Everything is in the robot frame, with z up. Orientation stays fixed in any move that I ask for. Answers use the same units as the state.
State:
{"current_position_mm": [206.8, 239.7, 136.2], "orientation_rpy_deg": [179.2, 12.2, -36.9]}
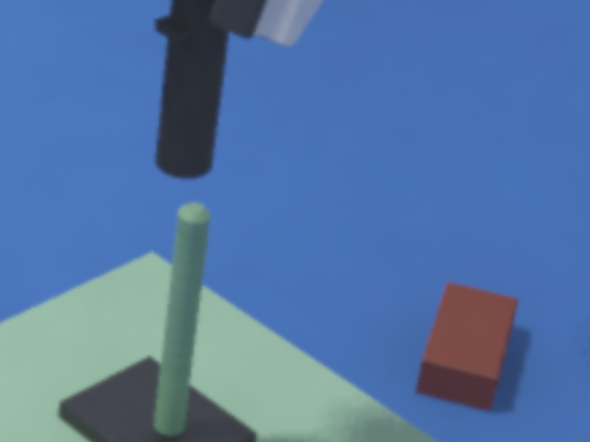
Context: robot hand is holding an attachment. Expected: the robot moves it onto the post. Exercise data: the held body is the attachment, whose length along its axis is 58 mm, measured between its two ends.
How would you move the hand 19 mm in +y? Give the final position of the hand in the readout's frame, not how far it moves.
[206.8, 258.7, 136.2]
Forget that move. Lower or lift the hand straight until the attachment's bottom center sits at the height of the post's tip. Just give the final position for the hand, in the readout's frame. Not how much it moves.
[206.8, 239.7, 122.4]
